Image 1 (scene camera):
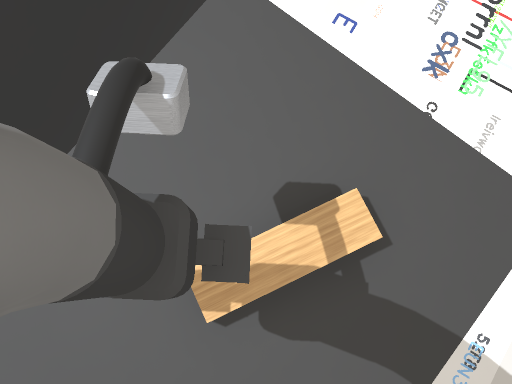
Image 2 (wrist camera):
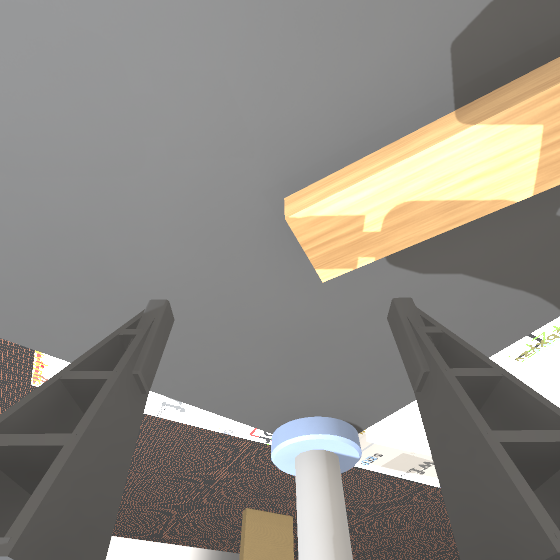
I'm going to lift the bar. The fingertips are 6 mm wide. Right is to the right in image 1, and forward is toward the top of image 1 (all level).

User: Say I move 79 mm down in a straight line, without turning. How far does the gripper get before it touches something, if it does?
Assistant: About 73 mm
